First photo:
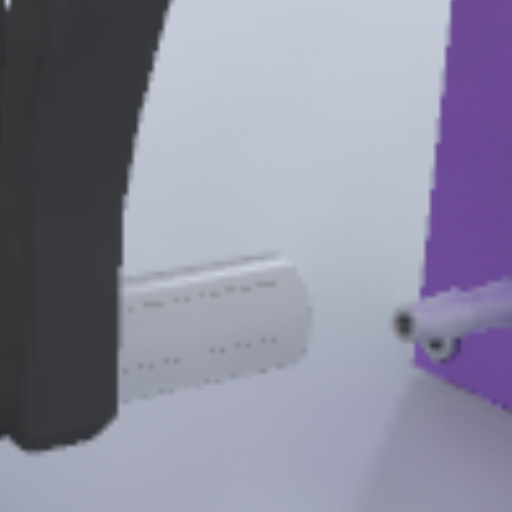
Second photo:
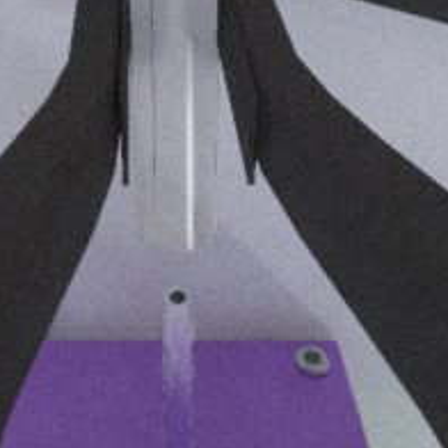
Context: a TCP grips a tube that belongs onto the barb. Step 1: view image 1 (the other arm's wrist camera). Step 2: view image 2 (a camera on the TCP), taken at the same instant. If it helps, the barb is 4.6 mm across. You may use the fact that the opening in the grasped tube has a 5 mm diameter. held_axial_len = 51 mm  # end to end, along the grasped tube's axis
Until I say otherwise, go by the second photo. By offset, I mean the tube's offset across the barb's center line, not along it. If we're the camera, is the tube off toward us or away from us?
toward us

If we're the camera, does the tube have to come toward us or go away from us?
away from us
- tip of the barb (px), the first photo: (404, 324)
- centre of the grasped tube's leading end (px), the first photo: (277, 310)
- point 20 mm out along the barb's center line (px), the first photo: (233, 360)
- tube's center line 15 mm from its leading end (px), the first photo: (135, 337)
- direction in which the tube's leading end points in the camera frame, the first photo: [0.83, -0.20, 0.52]
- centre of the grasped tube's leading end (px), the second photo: (174, 223)
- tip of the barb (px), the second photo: (177, 297)
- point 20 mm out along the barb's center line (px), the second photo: (177, 174)
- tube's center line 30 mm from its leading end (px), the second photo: (174, 3)
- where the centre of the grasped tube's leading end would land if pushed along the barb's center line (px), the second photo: (175, 322)
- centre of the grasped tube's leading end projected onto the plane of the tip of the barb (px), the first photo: (413, 283)
